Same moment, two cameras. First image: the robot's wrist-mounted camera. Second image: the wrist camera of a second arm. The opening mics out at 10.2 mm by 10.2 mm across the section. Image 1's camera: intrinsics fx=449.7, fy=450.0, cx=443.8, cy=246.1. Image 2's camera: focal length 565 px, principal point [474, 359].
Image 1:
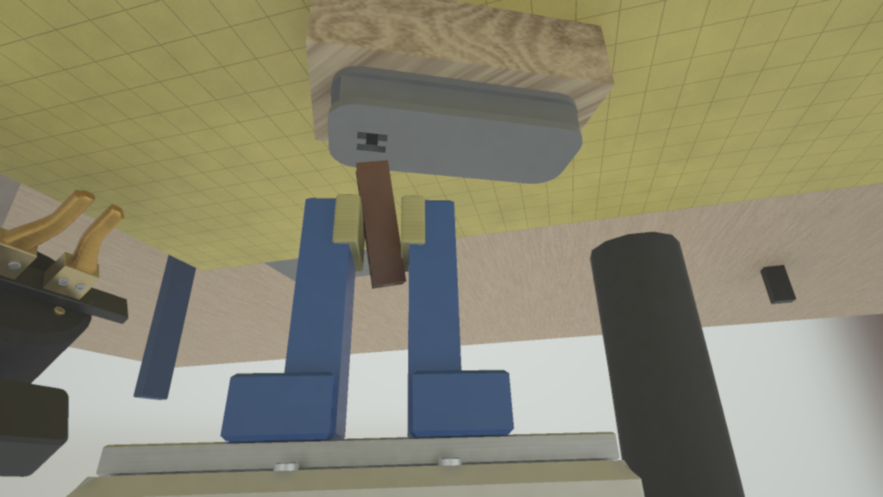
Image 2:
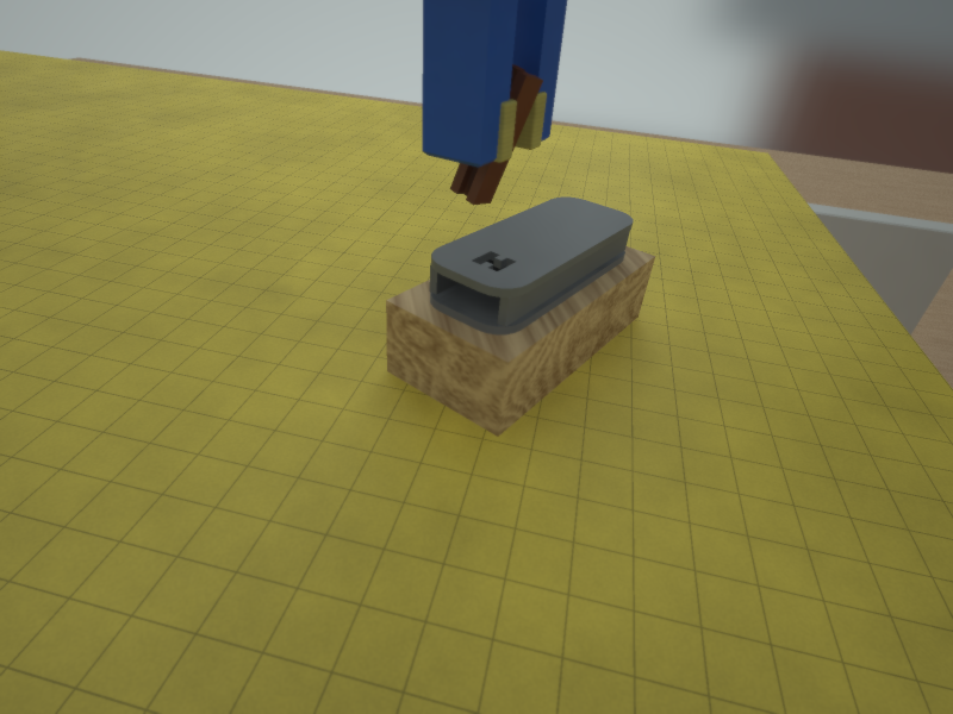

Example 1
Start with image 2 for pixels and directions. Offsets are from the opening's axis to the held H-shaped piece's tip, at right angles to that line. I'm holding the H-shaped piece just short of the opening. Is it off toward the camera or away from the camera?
It's off away from the camera.
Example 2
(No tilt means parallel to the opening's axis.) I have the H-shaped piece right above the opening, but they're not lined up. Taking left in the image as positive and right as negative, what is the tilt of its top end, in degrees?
-17°
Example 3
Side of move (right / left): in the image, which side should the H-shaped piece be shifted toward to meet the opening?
Right
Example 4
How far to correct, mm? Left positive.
-9.0 mm
